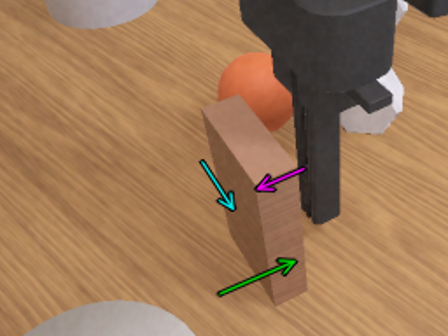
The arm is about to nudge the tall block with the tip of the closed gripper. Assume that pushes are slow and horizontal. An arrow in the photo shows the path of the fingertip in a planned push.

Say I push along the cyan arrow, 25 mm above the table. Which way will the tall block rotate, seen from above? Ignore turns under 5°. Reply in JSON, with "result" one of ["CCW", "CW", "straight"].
{"result": "straight"}
